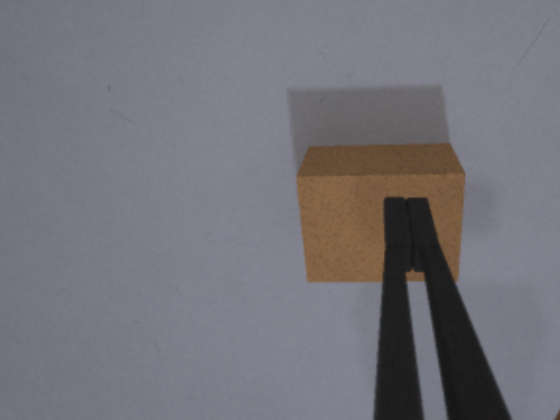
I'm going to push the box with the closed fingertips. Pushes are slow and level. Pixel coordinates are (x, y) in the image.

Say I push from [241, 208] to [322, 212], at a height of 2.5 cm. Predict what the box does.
It slides along with almost no turn.
